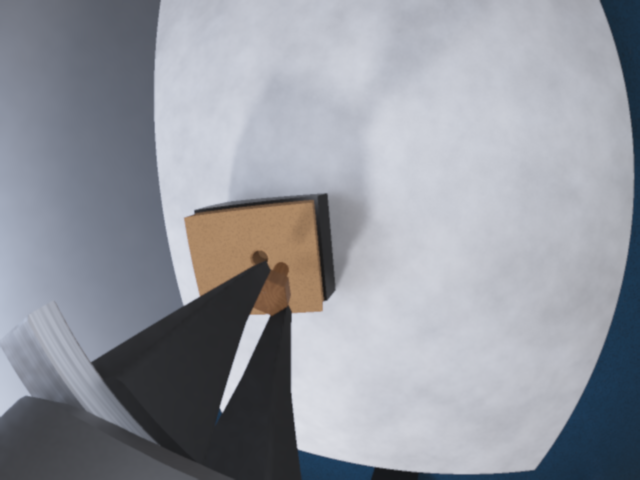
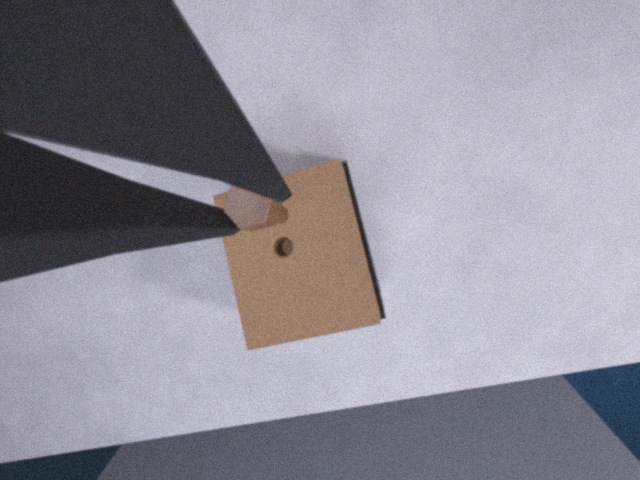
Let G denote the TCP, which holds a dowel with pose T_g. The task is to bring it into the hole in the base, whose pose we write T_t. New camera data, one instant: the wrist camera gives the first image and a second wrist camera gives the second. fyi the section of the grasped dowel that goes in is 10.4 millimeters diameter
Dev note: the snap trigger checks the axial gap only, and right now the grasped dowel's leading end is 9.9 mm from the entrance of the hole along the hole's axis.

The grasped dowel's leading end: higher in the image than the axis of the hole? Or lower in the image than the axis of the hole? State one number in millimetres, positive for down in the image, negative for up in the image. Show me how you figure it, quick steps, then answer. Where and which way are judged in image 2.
Tip at (279, 214), hole at (282, 246)
Gap along the axis ≈ 9.9 mm
Pushed straight in, it lands at (284, 216)
Its miss has a component of 29.9 px up in the image
Scale that way ≈ 1.7 px/mm
Offset = 29.9 / 1.7 = 17.6 mm
Answer: -17.6
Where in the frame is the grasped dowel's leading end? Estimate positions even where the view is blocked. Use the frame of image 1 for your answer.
(281, 269)
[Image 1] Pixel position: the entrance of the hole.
(259, 258)
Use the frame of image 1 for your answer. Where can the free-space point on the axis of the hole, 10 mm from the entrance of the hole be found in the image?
(256, 263)
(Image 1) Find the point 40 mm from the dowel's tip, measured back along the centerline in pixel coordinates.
(270, 293)
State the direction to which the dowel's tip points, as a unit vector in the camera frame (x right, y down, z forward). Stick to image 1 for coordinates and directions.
[0.01, -0.24, 0.97]
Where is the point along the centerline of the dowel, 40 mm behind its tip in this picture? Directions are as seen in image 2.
(252, 205)
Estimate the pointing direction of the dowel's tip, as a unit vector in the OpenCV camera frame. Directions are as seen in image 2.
[0.17, 0.02, 0.99]
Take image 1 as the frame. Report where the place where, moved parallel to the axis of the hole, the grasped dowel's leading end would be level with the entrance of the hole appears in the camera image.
(283, 264)
